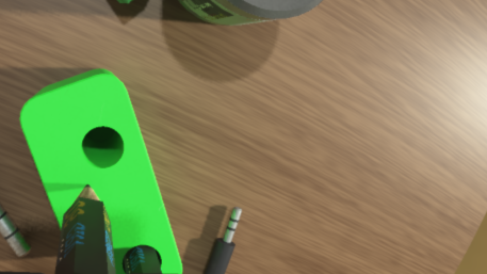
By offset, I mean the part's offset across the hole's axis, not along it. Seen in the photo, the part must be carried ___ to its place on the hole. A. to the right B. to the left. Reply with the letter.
A
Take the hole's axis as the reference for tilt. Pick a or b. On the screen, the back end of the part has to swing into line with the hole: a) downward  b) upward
b
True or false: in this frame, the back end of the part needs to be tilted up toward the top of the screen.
True
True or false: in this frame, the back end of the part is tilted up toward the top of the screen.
False
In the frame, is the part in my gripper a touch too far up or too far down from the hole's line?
down
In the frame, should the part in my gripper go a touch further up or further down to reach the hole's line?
up
